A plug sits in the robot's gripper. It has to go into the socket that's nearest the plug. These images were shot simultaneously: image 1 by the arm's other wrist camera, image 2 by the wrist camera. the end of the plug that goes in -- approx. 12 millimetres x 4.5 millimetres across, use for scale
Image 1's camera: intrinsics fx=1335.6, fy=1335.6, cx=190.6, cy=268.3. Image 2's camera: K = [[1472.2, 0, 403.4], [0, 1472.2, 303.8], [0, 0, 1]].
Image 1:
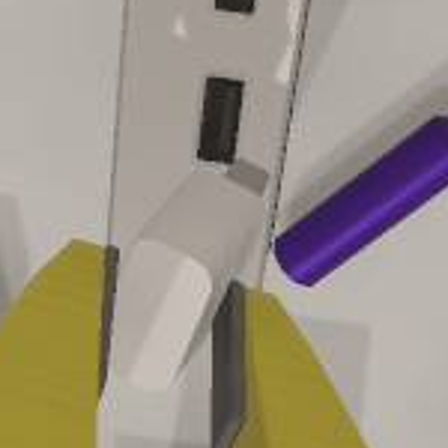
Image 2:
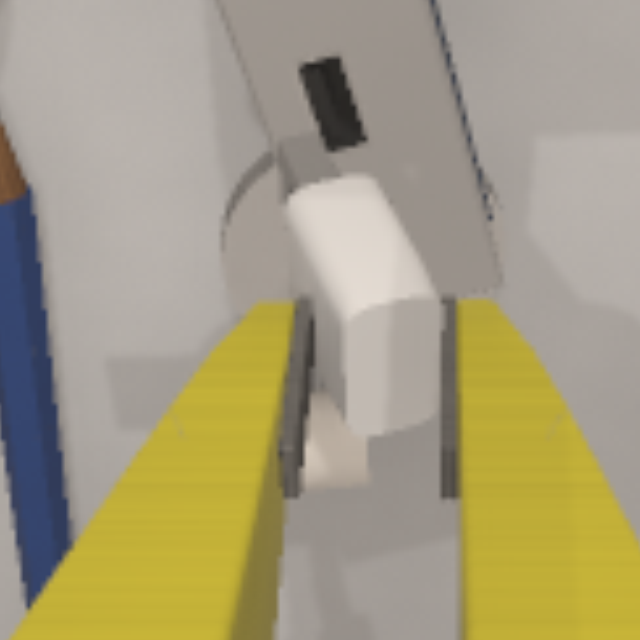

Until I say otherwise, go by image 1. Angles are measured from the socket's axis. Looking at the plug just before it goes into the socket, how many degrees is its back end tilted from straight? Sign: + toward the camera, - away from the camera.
+6°
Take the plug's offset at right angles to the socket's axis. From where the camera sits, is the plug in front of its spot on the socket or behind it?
behind
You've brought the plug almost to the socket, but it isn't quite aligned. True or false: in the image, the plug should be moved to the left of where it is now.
True
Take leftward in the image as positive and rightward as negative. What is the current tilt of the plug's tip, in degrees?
-13°
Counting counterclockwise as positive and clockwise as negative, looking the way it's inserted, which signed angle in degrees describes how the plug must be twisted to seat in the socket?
13°
